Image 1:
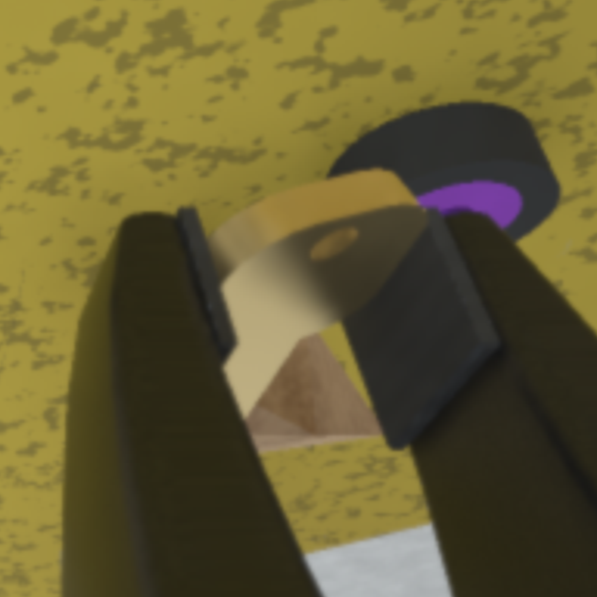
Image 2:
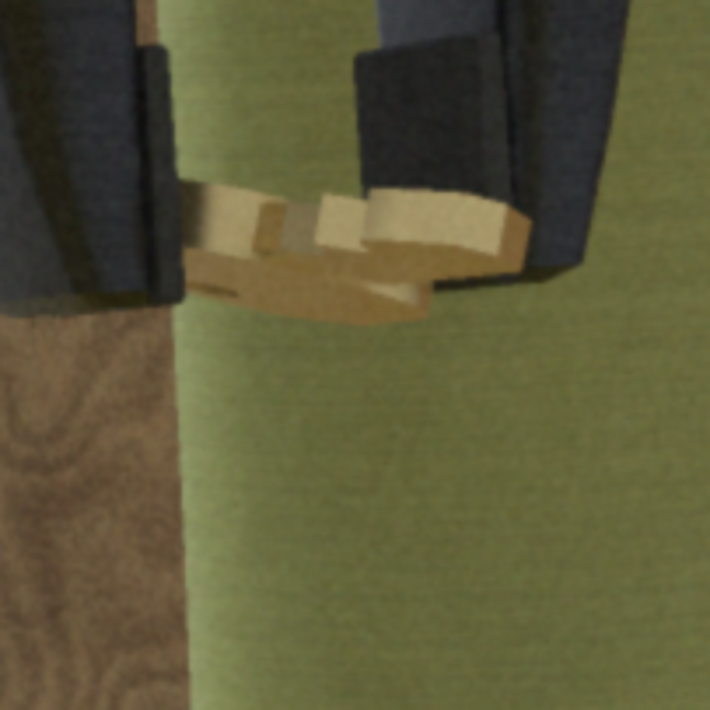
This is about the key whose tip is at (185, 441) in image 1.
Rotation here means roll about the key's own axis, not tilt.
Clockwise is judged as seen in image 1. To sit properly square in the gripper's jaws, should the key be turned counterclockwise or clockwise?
clockwise

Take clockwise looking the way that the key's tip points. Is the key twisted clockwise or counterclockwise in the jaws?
counterclockwise
